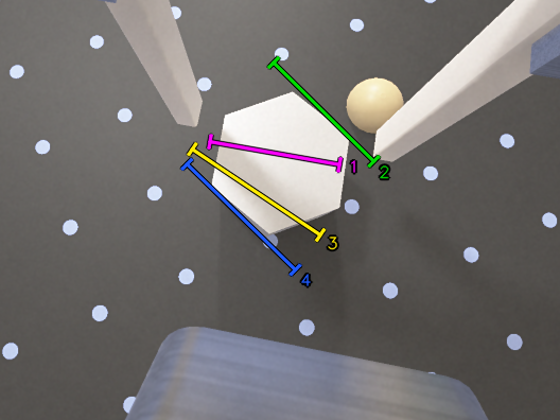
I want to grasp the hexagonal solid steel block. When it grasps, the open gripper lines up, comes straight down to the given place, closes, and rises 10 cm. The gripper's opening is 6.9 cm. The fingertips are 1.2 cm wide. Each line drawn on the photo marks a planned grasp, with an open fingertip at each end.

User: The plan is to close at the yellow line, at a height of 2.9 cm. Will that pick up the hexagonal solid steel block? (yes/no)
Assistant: no
